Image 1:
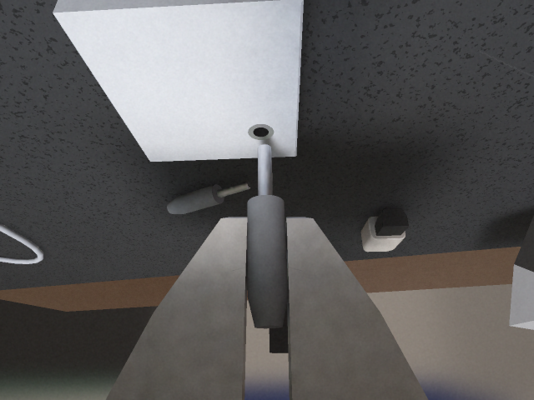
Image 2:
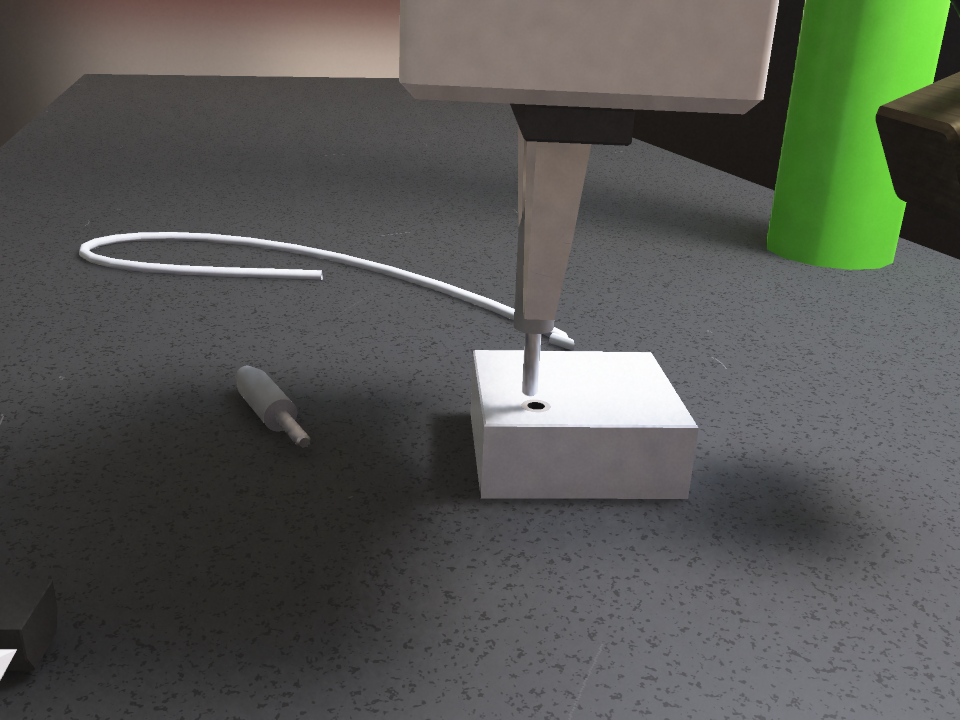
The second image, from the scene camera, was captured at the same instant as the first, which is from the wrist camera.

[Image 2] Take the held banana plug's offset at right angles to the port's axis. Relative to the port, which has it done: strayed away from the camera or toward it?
toward
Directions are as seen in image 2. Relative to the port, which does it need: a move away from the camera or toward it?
away
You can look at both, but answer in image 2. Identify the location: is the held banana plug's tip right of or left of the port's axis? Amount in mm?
Left, 2 mm
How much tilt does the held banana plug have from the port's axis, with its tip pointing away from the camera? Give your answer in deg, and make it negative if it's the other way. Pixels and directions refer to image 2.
1
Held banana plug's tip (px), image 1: (264, 146)
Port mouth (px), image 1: (260, 132)
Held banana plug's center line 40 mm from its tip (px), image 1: (267, 286)
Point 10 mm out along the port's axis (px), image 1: (261, 161)
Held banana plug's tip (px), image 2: (529, 393)
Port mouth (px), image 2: (536, 405)
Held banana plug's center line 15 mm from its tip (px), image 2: (532, 338)
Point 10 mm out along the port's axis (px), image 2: (538, 369)
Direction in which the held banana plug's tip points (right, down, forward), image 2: [-0.03, 0.92, 0.40]
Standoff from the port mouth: 4 mm
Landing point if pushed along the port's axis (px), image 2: (528, 407)
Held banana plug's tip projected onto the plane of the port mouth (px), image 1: (264, 136)
